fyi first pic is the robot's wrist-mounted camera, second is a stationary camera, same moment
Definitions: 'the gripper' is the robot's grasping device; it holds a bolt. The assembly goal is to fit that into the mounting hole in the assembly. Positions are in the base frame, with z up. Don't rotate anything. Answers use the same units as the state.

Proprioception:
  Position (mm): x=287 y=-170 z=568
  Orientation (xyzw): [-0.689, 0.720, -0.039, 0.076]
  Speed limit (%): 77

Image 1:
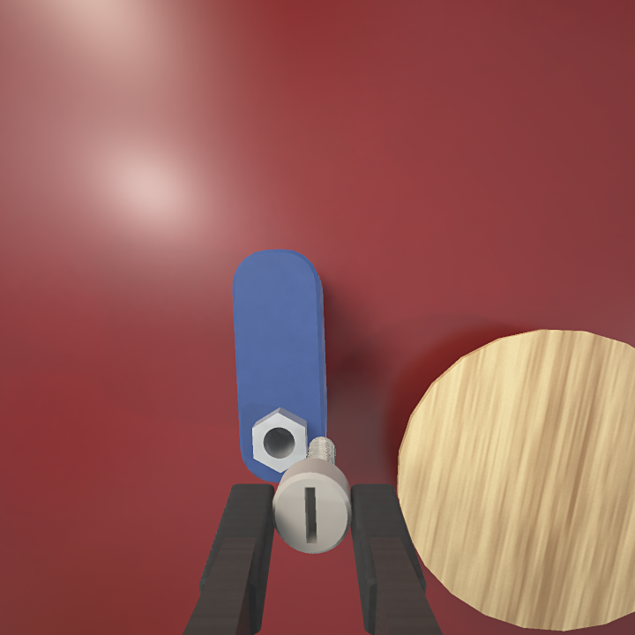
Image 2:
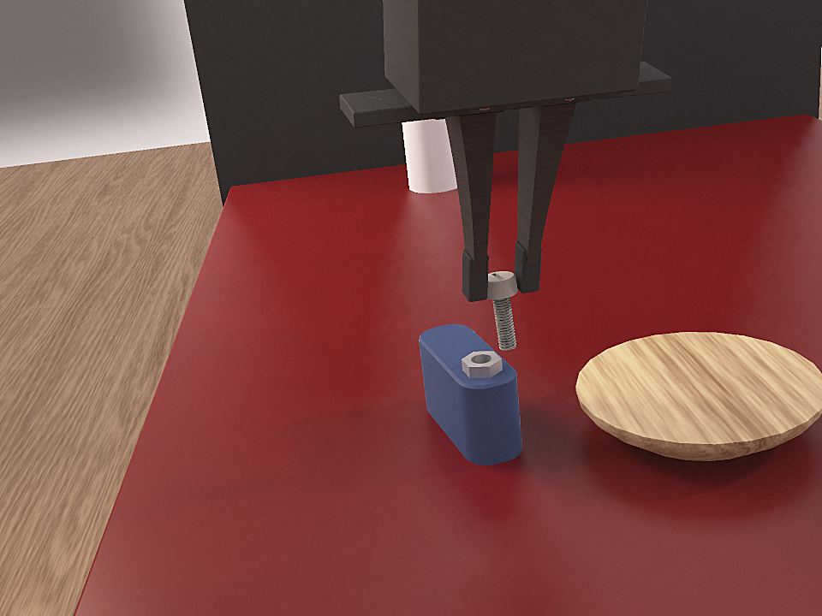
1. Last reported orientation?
[-0.689, 0.720, -0.039, 0.076]
